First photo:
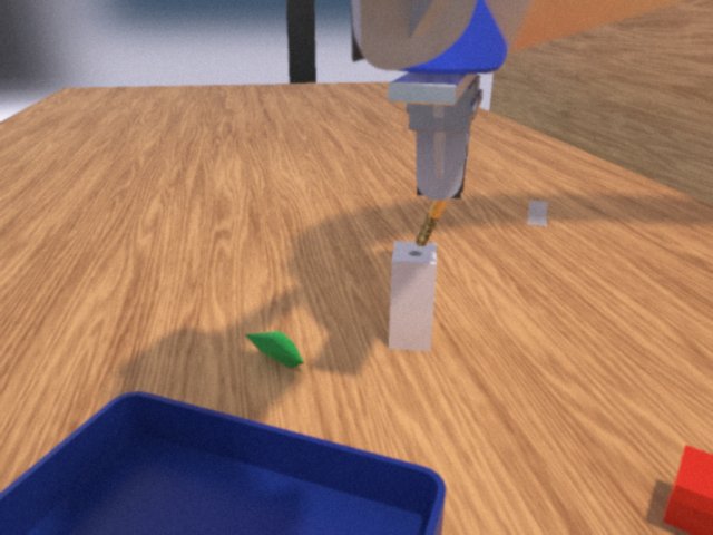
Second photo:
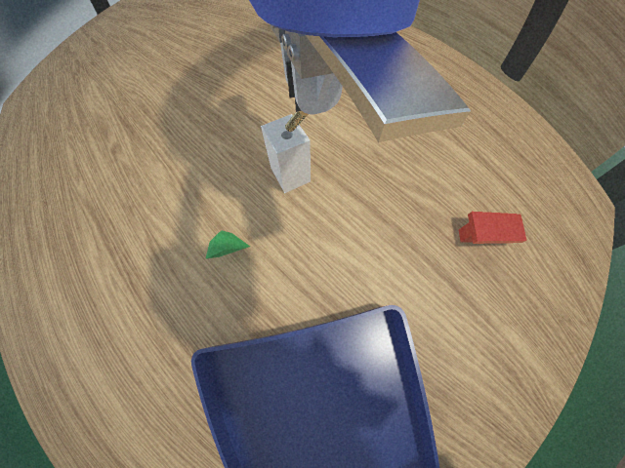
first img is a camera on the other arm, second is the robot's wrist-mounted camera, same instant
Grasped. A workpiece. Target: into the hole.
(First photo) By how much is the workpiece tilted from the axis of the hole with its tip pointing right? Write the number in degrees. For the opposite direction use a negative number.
-16

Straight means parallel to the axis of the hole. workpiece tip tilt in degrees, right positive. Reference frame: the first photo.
-16

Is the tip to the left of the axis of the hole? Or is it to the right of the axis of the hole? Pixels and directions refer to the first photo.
right

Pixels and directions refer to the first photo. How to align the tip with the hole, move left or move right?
left

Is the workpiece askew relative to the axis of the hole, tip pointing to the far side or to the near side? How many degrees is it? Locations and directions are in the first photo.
24° to the far side
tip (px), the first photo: [420, 242]
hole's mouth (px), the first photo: [415, 253]
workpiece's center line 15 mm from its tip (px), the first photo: [430, 221]
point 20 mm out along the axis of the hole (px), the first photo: [417, 215]
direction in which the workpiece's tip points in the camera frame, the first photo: [-0.23, 0.62, 0.75]
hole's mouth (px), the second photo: [287, 134]
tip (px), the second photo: [289, 127]
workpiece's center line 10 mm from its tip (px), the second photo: [296, 119]
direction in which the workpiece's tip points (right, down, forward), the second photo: [-0.43, 0.07, 0.90]
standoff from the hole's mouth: 6.1 mm
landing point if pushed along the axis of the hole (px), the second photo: [290, 134]
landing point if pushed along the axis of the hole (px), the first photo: [419, 254]
